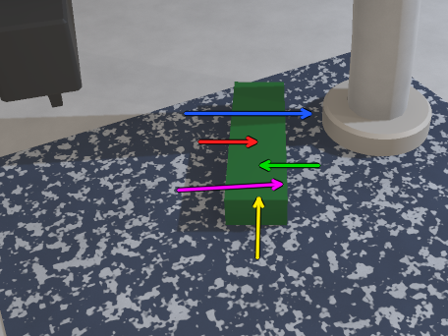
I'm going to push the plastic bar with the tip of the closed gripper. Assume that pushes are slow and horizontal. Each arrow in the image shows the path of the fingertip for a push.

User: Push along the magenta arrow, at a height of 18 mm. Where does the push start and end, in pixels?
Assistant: From [178, 190] to [280, 184]

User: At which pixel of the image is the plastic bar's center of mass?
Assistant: [257, 145]

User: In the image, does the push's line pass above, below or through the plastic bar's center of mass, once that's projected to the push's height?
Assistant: Below it

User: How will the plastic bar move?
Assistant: It slides, and turns counterclockwise by about 25° (seen from above).
